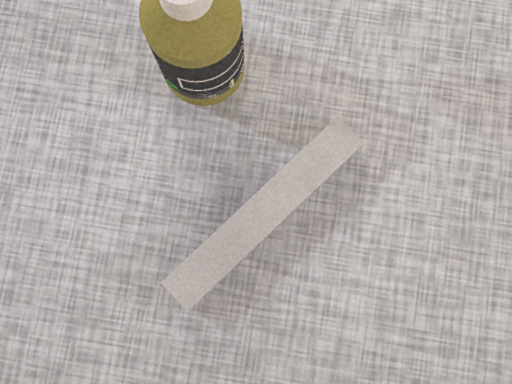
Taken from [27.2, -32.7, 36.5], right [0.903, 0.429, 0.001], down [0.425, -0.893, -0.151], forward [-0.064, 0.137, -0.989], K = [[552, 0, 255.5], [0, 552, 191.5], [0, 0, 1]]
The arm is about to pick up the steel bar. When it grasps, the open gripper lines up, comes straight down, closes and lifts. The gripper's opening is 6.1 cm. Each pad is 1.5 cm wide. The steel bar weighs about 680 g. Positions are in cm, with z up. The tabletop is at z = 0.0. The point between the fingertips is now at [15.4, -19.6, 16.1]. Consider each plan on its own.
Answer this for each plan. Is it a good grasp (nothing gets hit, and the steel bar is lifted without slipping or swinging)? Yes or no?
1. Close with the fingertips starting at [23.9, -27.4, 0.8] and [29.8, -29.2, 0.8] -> Yes
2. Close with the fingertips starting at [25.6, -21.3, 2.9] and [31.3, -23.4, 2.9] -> No
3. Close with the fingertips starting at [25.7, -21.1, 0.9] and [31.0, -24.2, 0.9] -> No
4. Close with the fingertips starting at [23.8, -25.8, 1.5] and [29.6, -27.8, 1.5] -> Yes
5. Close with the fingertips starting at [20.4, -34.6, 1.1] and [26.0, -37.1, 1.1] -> No
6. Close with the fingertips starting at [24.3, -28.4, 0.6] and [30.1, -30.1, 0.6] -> Yes
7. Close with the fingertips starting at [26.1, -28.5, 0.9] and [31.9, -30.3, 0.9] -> No
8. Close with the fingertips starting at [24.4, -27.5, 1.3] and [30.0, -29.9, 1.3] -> Yes
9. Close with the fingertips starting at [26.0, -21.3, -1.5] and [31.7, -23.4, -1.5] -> No
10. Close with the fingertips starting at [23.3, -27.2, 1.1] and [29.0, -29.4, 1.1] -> Yes
